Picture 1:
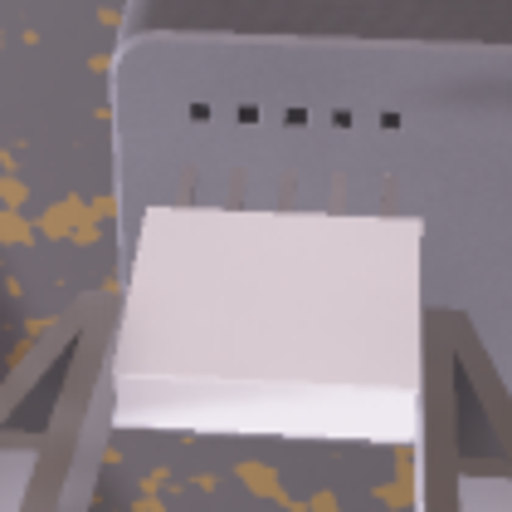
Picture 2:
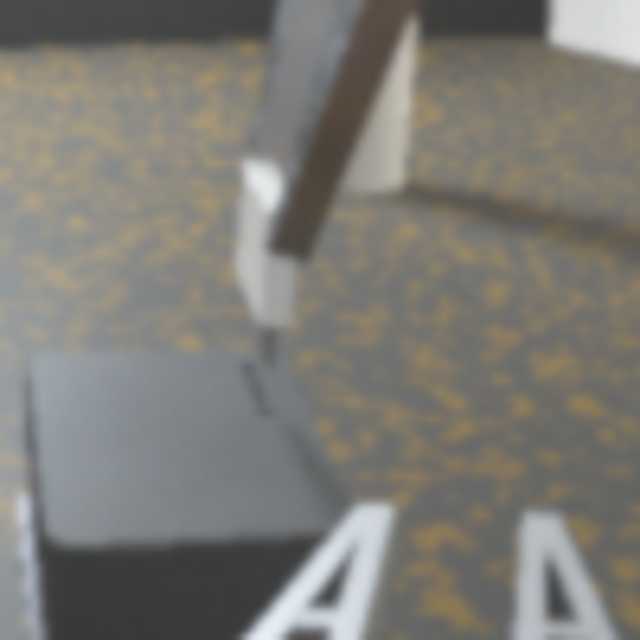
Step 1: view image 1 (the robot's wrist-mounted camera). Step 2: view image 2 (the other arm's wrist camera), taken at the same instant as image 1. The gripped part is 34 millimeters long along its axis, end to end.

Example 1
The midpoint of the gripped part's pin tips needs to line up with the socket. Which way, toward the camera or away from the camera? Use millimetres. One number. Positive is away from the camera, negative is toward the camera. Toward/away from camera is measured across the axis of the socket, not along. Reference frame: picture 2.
-0.1
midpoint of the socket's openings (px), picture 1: (296, 118)
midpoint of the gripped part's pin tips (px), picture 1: (289, 175)
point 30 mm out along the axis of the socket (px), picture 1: (276, 300)
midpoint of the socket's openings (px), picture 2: (256, 389)
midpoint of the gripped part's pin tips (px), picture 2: (259, 344)
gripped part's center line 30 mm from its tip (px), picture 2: (269, 205)
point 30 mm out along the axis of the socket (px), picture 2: (265, 254)
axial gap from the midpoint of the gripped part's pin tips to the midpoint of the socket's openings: 10.3 mm
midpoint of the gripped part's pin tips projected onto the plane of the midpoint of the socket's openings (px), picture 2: (256, 389)
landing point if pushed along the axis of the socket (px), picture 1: (295, 118)
